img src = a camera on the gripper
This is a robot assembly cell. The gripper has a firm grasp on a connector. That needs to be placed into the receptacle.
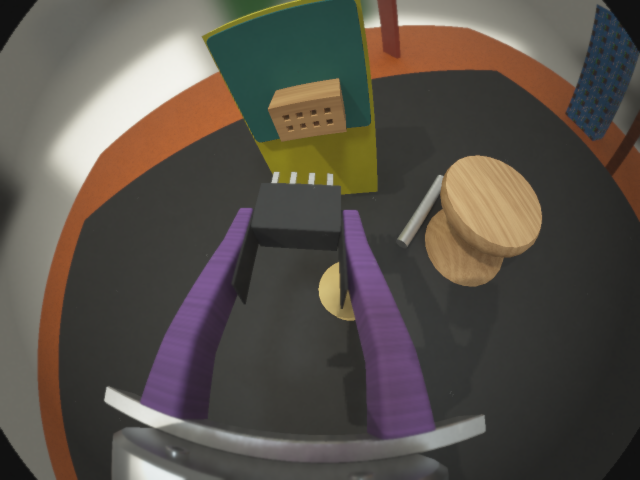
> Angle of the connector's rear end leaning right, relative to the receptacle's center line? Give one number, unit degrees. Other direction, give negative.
-1
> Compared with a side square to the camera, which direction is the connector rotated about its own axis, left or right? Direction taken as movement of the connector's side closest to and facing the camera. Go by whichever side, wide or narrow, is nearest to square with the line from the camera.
Left
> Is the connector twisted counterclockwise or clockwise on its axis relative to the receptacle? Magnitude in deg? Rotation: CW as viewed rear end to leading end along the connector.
13 deg clockwise
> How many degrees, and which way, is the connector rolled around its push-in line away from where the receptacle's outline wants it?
13° clockwise.
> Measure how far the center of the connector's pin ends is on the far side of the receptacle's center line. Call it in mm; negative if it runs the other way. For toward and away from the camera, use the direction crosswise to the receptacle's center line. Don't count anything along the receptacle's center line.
5
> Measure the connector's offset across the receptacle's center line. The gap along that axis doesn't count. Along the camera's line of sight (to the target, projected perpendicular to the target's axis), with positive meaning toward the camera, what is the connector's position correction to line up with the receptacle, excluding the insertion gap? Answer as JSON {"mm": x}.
{"mm": 5}
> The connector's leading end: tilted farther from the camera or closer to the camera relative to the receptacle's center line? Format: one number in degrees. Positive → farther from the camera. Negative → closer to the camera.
-1
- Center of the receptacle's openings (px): (308, 119)
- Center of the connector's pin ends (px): (303, 180)
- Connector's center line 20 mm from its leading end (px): (299, 216)
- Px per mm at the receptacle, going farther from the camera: 1.4
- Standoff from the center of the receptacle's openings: 45 mm
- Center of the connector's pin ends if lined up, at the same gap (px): (300, 173)
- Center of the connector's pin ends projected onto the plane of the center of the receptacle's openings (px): (310, 126)
